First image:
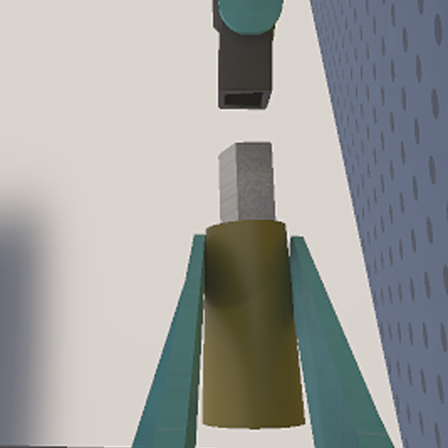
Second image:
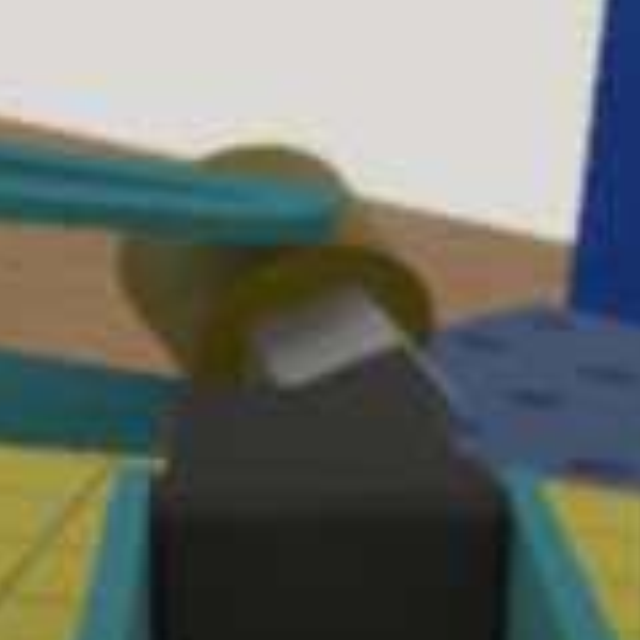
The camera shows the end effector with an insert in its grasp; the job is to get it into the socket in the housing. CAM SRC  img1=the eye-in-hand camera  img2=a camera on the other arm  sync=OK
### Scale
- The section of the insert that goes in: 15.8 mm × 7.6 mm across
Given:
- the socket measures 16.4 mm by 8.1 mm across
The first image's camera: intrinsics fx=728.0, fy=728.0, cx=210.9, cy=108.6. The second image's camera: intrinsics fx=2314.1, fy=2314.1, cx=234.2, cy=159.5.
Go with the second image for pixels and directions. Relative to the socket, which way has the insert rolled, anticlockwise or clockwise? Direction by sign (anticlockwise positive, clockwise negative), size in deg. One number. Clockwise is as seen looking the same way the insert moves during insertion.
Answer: -20.9
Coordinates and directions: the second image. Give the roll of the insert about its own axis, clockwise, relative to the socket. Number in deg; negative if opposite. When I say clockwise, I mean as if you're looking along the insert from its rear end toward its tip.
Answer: +20.9
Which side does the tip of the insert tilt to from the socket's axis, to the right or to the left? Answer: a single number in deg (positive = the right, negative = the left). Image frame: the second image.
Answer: +6.9
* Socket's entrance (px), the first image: (243, 100)
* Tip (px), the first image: (242, 149)
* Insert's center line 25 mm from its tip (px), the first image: (246, 260)
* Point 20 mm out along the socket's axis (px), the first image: (243, 190)
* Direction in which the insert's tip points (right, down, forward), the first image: [-0.02, -0.95, 0.31]
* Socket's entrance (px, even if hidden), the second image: (298, 453)
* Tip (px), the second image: (360, 405)
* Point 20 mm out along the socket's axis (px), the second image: (278, 368)
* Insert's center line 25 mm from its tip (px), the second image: (299, 323)
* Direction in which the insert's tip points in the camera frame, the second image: [0.17, 0.19, -0.97]
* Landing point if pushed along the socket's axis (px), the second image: (374, 450)
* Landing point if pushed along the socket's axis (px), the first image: (242, 105)
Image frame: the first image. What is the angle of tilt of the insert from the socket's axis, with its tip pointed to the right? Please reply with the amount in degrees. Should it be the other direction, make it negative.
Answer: -2.5
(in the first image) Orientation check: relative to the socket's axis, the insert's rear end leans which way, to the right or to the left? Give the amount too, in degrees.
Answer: 2.5° right
